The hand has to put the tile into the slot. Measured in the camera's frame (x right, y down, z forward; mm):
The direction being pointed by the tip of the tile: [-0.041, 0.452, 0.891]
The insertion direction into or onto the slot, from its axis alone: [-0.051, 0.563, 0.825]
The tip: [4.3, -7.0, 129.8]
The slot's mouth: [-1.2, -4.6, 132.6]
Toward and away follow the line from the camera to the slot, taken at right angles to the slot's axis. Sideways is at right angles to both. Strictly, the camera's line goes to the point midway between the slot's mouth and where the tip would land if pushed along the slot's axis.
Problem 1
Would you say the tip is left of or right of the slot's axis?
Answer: Right

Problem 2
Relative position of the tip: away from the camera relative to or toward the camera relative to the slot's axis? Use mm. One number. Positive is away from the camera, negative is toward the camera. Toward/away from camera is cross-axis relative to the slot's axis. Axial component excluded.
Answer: 1

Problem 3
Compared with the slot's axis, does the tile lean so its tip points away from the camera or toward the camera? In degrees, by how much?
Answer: Away, 7°
